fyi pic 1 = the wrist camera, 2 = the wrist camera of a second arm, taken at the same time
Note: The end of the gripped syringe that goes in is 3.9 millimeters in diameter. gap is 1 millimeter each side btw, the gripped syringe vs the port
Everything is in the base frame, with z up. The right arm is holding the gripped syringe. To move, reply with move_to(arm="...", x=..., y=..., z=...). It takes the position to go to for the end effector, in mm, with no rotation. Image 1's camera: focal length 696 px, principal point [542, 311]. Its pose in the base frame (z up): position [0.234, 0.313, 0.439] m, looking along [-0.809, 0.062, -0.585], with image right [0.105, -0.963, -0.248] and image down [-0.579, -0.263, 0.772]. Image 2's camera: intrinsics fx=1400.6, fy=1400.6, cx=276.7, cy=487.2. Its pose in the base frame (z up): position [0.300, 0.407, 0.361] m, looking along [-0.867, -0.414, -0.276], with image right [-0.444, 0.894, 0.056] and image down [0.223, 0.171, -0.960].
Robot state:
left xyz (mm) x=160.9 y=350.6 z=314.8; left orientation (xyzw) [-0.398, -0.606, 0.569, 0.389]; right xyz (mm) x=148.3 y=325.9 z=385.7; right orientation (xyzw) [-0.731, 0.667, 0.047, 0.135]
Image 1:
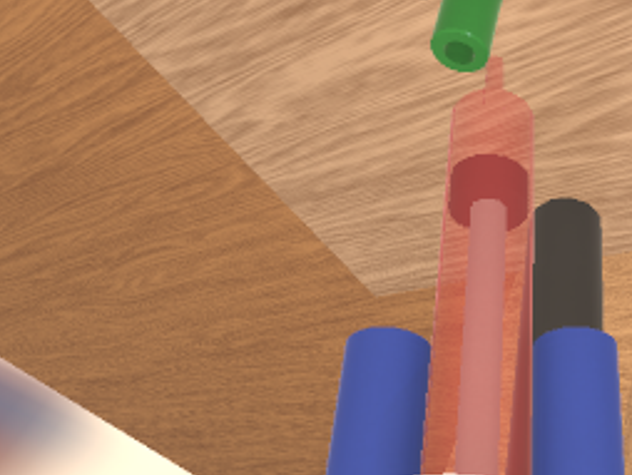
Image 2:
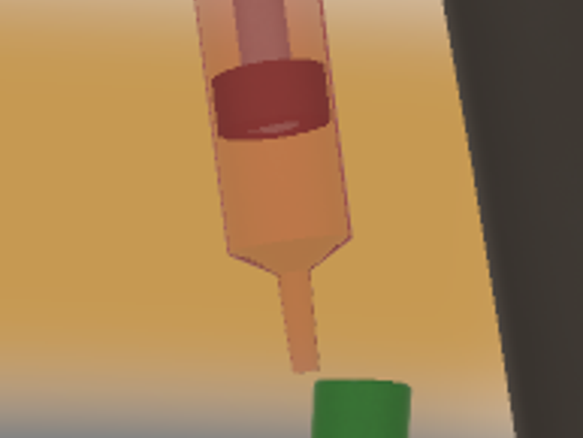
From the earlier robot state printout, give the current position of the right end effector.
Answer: x=148.3 y=325.9 z=385.7
